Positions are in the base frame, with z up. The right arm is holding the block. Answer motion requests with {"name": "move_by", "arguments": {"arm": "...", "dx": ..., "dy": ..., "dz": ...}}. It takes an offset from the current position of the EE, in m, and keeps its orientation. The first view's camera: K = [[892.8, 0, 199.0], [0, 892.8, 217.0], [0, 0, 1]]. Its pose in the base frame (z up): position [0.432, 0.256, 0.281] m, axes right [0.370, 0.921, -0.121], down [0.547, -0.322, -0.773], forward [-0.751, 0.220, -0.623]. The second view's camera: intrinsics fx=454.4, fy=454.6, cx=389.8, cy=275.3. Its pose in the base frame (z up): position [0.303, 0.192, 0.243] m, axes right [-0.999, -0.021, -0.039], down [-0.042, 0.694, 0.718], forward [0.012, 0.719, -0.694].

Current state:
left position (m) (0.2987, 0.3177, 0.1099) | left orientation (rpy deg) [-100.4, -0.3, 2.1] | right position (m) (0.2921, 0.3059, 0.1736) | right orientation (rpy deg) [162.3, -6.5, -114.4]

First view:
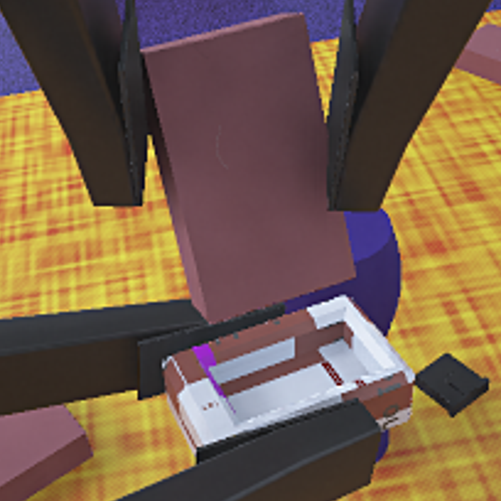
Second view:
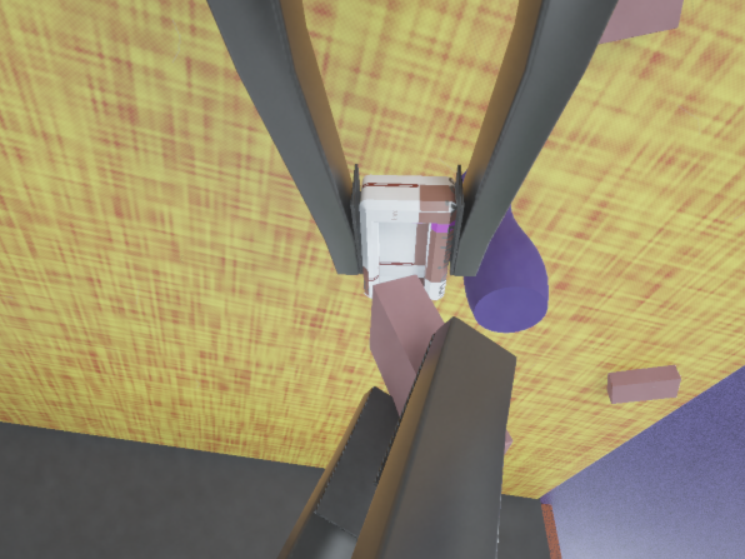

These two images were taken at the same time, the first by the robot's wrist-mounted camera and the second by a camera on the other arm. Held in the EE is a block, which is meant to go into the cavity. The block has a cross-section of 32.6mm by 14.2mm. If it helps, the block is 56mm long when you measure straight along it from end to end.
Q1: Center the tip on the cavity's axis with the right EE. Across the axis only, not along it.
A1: {"name": "move_by", "arguments": {"arm": "right", "dx": -0.0038, "dy": 0.0067, "dz": -0.0004}}

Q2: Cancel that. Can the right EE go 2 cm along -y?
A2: {"name": "move_by", "arguments": {"arm": "right", "dx": 0.0000, "dy": -0.0200, "dz": 0.0000}}
